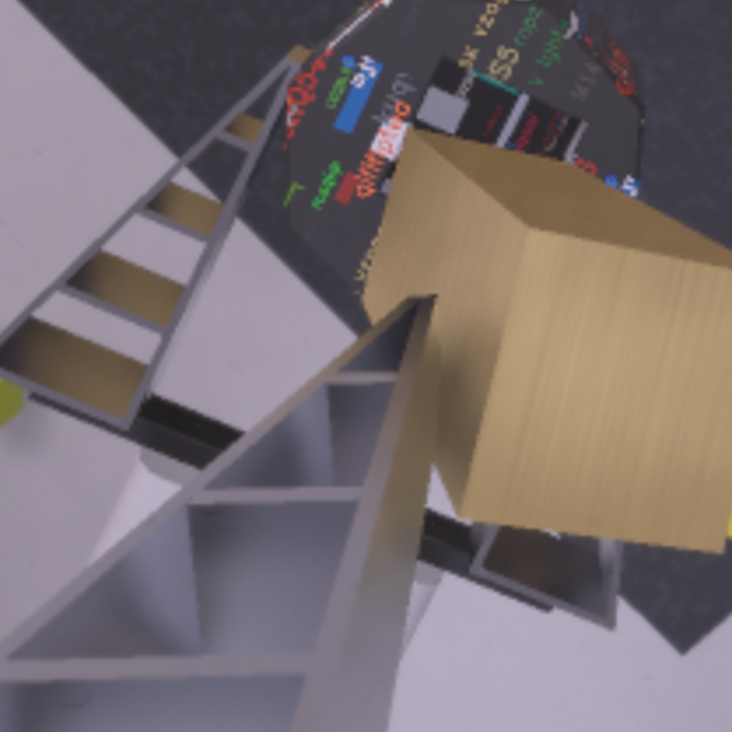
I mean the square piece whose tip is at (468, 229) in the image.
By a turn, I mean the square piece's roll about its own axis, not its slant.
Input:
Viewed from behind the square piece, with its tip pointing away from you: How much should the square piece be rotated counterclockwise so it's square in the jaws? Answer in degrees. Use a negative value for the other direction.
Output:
16
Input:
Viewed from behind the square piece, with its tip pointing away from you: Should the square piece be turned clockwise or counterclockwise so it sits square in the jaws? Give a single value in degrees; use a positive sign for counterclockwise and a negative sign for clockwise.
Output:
16
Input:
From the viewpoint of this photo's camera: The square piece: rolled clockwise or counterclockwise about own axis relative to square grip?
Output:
clockwise
